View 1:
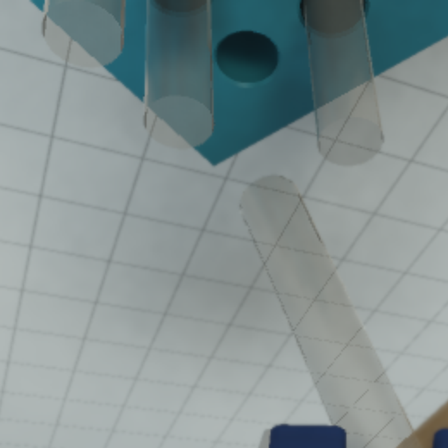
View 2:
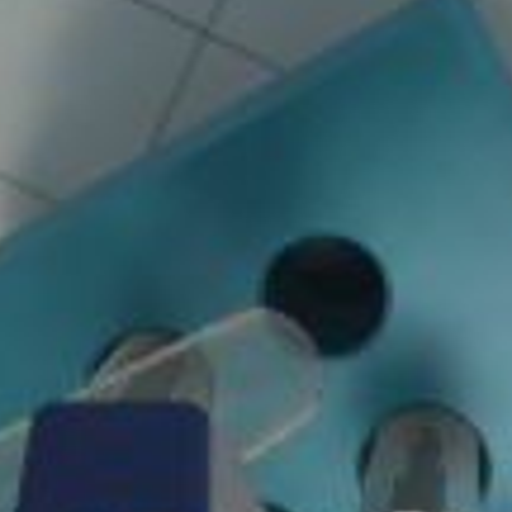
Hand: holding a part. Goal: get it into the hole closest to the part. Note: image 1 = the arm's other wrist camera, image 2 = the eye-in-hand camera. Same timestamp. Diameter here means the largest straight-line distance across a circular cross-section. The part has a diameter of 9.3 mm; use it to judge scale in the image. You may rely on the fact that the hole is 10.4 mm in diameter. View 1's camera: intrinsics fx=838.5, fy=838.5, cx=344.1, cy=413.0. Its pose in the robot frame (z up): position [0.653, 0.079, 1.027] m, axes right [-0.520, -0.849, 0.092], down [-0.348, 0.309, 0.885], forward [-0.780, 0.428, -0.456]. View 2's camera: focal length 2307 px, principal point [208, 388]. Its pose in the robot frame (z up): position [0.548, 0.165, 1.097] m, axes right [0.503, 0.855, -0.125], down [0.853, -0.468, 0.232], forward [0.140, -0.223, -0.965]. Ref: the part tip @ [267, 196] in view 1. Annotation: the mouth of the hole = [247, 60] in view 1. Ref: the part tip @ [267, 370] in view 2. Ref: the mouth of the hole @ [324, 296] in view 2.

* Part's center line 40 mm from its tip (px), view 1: [366, 415]
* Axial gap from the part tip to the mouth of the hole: 29 mm
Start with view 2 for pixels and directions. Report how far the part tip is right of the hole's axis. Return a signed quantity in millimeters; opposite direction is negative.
-2
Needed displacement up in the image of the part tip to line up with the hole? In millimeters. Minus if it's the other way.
0
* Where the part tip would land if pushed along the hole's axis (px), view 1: [258, 61]
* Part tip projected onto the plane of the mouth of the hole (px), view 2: [302, 291]
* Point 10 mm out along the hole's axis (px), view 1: [249, 103]
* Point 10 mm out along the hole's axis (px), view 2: [314, 321]
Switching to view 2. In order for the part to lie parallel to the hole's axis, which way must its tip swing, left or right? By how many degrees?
Left, 16°
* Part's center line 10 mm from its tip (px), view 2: [211, 402]
